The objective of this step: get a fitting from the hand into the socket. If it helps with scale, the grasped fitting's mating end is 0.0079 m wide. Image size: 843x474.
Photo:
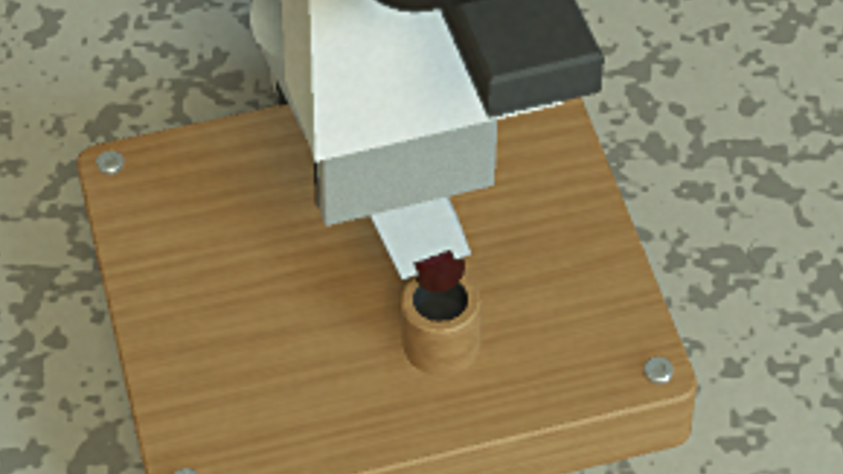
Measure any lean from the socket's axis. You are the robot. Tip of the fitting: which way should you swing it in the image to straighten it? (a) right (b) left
b

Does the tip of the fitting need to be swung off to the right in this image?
No.

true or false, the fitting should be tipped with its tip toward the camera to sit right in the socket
true

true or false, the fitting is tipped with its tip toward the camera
false
